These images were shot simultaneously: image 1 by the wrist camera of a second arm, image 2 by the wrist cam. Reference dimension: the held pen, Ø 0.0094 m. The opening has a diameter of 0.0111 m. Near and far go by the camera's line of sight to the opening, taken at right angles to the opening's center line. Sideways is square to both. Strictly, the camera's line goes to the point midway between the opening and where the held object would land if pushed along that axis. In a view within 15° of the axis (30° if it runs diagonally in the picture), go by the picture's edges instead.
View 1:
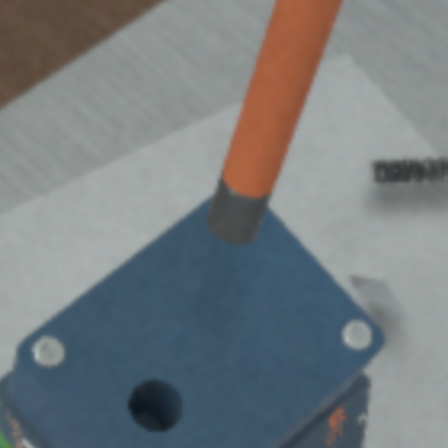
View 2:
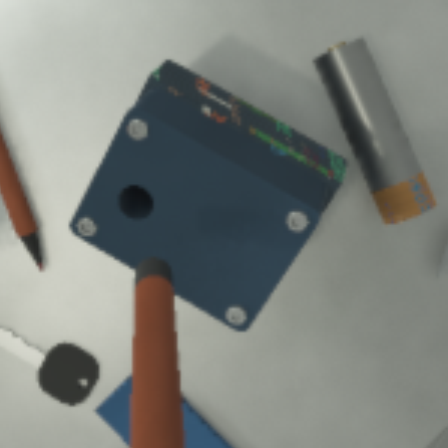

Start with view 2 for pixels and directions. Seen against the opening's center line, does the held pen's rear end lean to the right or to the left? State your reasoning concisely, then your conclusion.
Leading end at (153, 273)
50 mm back along its center line: (155, 370)
If it were straight, that would be at (86, 380)
The difference has a component of 67.4 px to the right
At about 4.85 px/mm, that's 67.4 / 4.85 = 13.9 mm
Its rear end leans asin(13.9 / 50) = 16° that way, so its leading end points to the left
Final answer: right
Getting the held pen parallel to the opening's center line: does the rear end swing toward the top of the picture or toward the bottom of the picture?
down
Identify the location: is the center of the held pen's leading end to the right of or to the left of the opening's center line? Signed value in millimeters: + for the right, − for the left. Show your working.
Leading end at (153, 273), opening at (135, 202)
Gap along the axis ≈ 45.8 mm
Pushed straight in, it lands at (195, 206)
Its miss has a component of 60.3 px to the right
Scale that way ≈ 3.28 px/mm
Offset = 60.3 / 3.28 = 18.4 mm
Final answer: 18.4
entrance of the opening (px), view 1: (156, 405)
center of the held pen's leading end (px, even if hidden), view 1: (231, 227)
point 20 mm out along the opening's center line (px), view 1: (173, 371)
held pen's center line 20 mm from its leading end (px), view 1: (259, 145)
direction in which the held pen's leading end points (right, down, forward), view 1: [-0.23, 0.52, 0.82]
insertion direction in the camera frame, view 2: [0.29, -0.34, 0.89]
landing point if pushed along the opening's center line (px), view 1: (184, 326)
